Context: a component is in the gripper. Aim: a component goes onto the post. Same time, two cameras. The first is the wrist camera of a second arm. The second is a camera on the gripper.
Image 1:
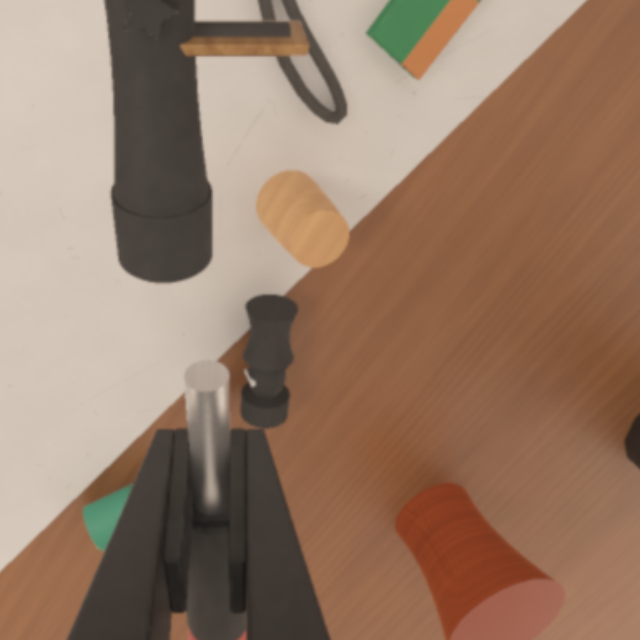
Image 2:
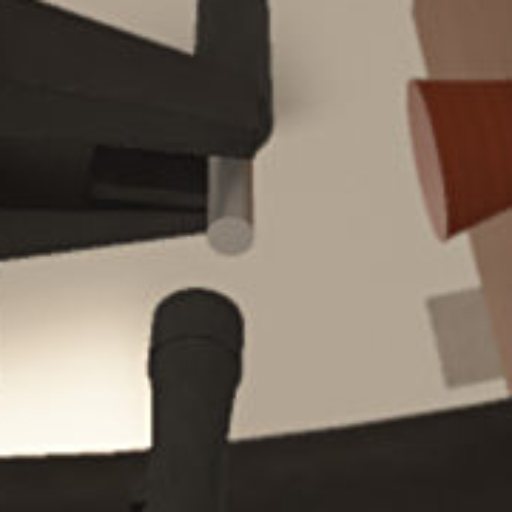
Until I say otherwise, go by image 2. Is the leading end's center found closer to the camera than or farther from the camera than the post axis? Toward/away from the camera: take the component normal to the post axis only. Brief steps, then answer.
Image 2: leading end at (198, 322), post at (230, 236)
Image 1: leading end at (165, 255), post at (206, 375)
Let g be the gap along the axis, d the offset away from image 2's camera, and s the offset to the right in image 2
s ≈ -3.8 mm
In image 2 it looks 10.1 mm out along the axis: 0.57 g + 0.82 d + 0.02 s = 10.1
In image 1 it looks 14.1 mm out along the axis: 0.71 g + 0.7 s = 14.1
Solving: g = 23.6 mm, d = -4.0 mm
Answer: Closer
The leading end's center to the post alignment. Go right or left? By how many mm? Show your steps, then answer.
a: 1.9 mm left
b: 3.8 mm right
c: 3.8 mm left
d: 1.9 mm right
Leading end at (198, 322), post at (230, 236)
Gap along the axis ≈ 23.6 mm
Pushed straight on, it lands at (202, 210)
Its miss has a component of 28.4 px left
Scale that way ≈ 7.48 px/mm
Offset = 28.4 / 7.48 = 3.8 mm
Answer: b
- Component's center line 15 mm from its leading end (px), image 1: (158, 136)
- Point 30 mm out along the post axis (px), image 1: (197, 189)
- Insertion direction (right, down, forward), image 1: [0.00, 0.75, 0.66]
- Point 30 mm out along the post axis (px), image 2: (229, 384)
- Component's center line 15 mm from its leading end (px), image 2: (191, 410)
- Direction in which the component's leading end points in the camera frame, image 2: [0.01, -0.69, 0.72]
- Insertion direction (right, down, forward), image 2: [-0.01, -0.67, 0.74]
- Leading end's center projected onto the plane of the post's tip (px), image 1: (177, 396)
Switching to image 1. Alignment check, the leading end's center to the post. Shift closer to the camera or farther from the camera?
Farther
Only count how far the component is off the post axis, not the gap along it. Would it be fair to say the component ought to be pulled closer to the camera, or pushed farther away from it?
pushed
